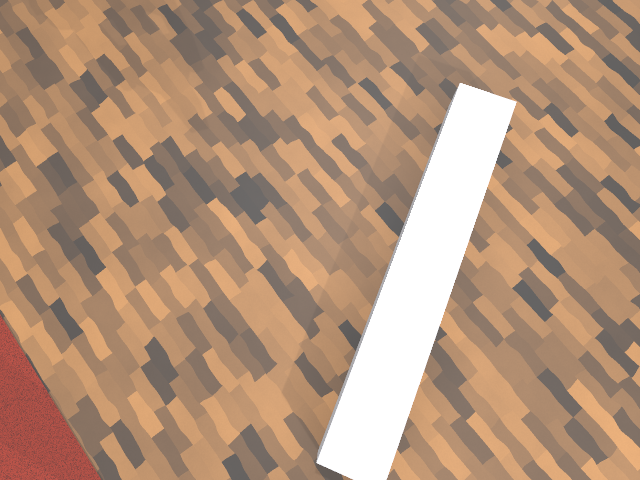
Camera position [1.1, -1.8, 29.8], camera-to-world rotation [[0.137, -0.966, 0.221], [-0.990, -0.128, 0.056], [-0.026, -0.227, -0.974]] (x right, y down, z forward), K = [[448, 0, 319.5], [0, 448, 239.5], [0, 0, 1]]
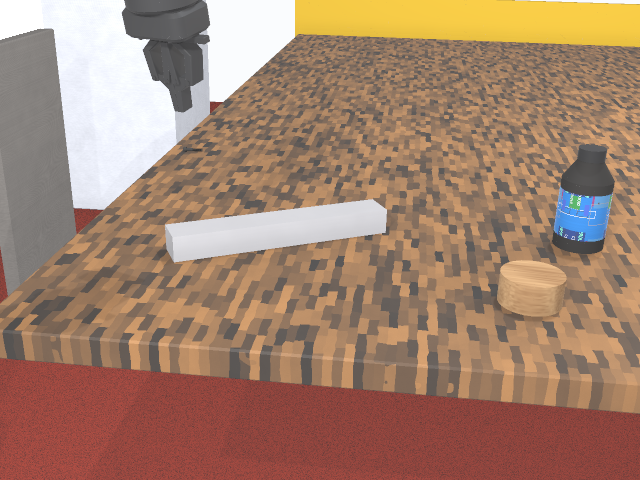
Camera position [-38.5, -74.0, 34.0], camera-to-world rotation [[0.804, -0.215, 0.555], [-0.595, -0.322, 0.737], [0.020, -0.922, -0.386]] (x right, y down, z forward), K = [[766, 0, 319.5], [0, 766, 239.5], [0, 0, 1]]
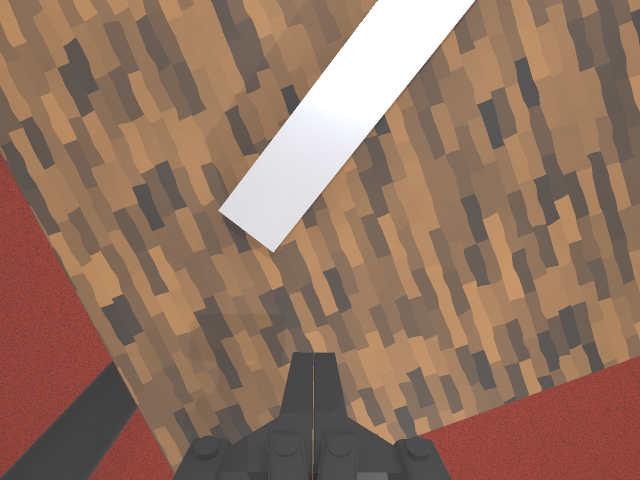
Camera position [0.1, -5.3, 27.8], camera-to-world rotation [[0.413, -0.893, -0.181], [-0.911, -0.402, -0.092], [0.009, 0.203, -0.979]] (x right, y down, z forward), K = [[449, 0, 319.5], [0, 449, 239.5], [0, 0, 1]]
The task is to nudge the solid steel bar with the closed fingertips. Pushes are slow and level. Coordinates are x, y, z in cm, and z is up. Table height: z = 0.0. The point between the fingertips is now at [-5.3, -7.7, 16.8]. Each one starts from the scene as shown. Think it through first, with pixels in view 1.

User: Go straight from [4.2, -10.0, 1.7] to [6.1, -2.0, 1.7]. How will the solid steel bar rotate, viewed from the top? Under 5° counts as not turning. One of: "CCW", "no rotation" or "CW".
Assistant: Center of mass: [420, 270]
Path: [471, 312] to [344, 264]
Looking along the push, its line passes 1.4 cm left of the center of mass.
Pushing on the left turns it clockwise.
Answer: CW

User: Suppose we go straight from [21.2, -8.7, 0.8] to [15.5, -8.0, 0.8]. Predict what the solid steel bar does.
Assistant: Center of mass: [420, 270]
Path: [464, 74] to [448, 145]
Looking along the push, its line passes 0.1 cm left of the center of mass.
That leaves almost no lever to turn it.
Answer: It slides along with almost no turn.

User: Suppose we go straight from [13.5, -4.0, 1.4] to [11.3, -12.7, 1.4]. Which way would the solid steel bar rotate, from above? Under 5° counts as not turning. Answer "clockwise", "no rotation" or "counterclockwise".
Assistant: Center of mass: [420, 270]
Path: [388, 162] to [518, 210]
Looking along the push, its line passes 6.2 cm left of the center of mass.
Pushing on the left turns it clockwise.
Answer: clockwise

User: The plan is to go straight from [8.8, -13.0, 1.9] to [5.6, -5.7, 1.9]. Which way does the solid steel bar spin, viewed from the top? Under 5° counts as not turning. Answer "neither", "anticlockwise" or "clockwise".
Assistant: Center of mass: [420, 270]
Path: [525, 245] to [404, 279]
Looking along the push, its line passes 0.3 cm left of the center of mass.
That leaves almost no lever to turn it.
Answer: neither
